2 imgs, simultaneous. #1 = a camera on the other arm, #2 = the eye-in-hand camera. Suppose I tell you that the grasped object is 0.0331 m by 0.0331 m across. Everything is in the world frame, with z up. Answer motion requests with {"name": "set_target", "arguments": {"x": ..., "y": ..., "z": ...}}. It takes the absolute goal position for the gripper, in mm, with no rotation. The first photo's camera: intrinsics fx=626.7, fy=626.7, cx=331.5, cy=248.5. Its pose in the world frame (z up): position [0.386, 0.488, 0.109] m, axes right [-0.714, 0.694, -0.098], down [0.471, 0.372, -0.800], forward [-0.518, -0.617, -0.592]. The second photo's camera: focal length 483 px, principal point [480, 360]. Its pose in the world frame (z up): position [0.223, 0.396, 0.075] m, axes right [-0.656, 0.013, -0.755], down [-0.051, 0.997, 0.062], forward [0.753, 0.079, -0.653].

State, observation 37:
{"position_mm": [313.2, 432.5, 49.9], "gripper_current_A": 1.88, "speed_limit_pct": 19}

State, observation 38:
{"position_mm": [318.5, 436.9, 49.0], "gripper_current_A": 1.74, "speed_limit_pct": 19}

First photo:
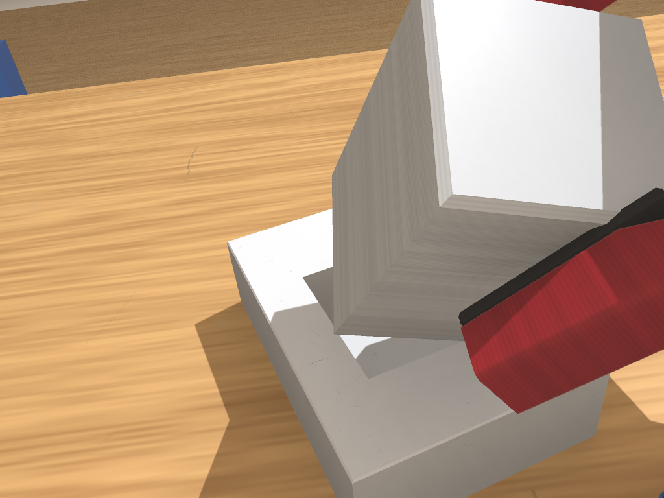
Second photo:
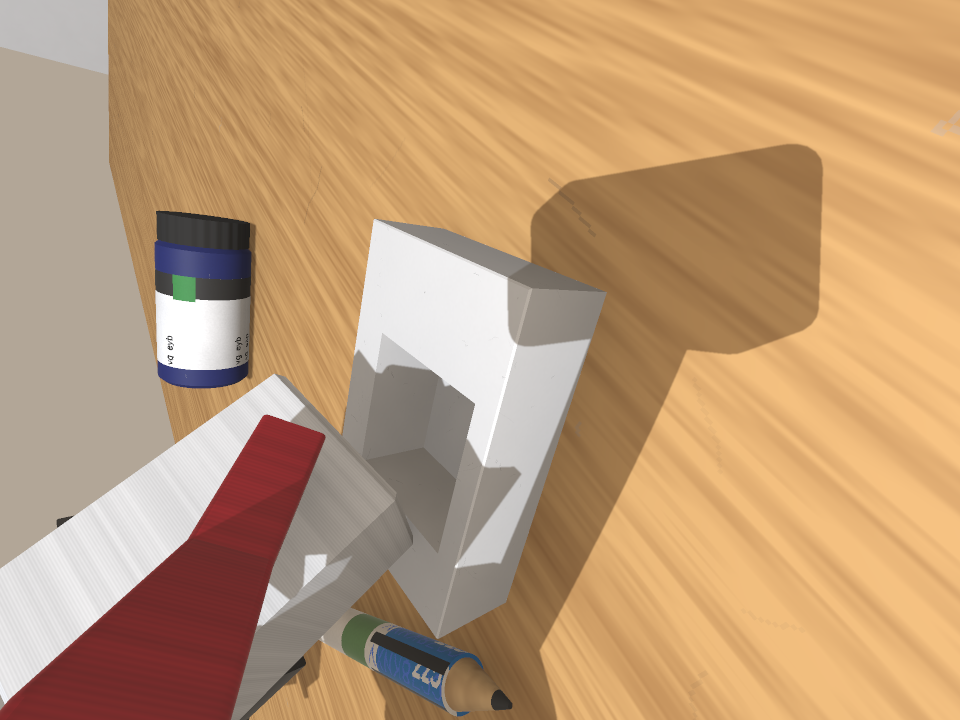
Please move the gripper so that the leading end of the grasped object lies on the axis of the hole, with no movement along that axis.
{"name": "set_target", "arguments": {"x": 317.4, "y": 433.7, "z": 49.0}}

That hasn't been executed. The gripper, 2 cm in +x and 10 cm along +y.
{"name": "set_target", "arguments": {"x": 338.5, "y": 536.9, "z": 49.0}}
